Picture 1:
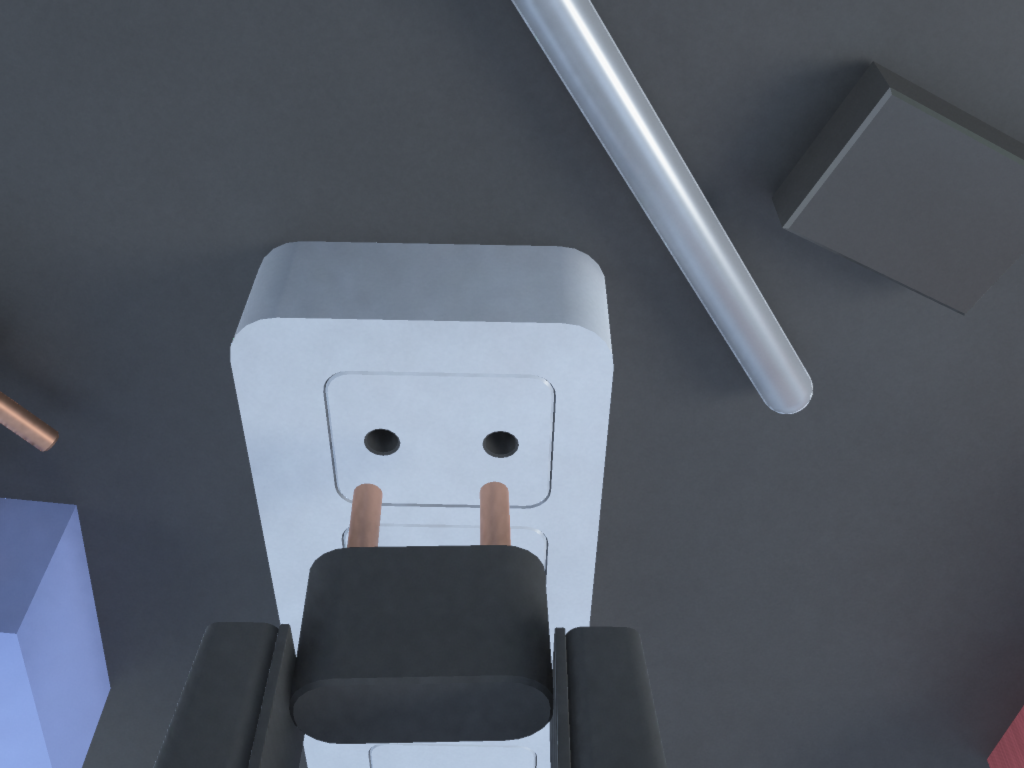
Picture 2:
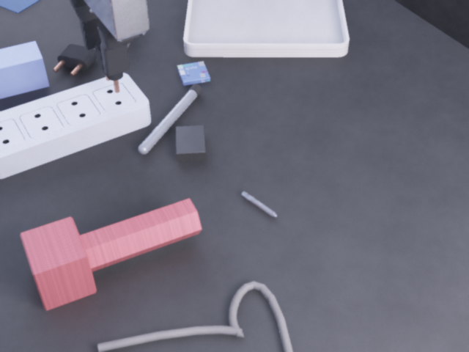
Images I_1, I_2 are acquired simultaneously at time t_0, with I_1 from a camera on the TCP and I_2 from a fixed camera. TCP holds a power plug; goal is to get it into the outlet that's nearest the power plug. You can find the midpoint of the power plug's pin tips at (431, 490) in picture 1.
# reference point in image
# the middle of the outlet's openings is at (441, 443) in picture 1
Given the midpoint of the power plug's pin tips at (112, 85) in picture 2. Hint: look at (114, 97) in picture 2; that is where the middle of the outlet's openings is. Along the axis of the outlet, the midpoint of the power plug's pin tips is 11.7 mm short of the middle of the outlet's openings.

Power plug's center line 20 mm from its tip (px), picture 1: (427, 593)
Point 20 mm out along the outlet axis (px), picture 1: (432, 535)
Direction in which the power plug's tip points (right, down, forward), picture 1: [-0.03, -0.63, 0.78]
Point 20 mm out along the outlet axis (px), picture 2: (111, 78)
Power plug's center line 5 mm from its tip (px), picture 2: (112, 81)
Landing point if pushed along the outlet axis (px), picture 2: (114, 96)
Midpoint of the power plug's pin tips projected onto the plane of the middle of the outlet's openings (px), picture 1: (436, 439)
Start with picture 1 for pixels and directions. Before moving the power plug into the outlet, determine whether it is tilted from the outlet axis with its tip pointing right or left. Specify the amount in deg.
3 deg left
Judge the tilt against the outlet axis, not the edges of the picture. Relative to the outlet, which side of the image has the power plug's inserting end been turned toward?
Left
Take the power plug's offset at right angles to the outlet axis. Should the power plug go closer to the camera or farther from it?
Farther
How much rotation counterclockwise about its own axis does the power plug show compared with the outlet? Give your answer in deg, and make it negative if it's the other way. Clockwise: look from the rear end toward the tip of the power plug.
0
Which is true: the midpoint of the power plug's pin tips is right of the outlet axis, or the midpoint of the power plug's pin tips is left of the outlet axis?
Left
